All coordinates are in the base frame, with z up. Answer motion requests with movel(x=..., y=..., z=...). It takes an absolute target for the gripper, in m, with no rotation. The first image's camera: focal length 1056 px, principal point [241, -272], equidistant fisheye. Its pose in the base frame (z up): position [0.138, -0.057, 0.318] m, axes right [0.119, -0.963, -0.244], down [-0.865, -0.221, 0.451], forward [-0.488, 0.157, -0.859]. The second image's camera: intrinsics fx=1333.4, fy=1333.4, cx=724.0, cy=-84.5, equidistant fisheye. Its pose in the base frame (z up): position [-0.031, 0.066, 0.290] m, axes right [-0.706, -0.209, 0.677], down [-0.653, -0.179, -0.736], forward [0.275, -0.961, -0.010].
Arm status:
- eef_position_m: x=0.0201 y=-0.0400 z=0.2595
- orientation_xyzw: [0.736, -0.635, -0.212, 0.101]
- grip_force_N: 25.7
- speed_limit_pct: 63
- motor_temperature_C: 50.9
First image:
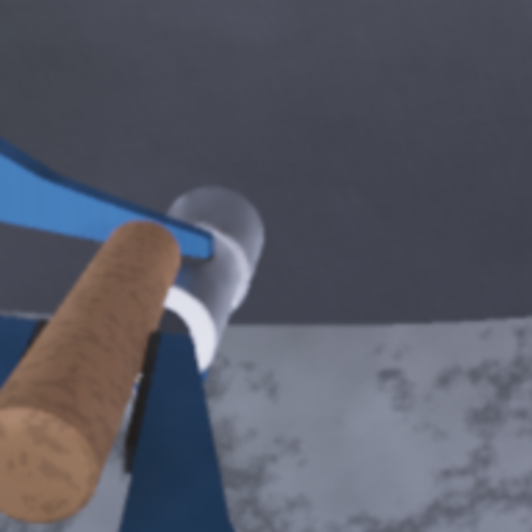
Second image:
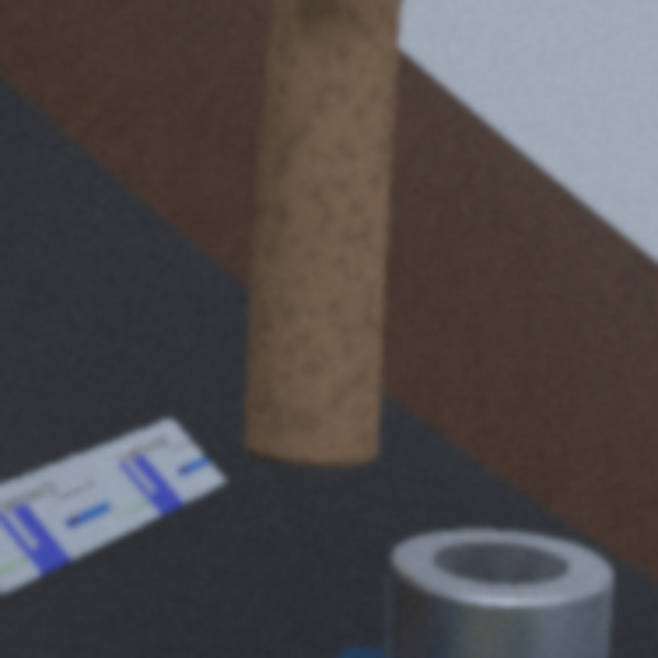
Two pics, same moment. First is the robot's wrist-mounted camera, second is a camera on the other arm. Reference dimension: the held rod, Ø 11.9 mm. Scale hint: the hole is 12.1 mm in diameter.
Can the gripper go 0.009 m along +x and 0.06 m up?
movel(x=0.0291, y=-0.0400, z=0.3195)

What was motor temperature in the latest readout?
50.9 C
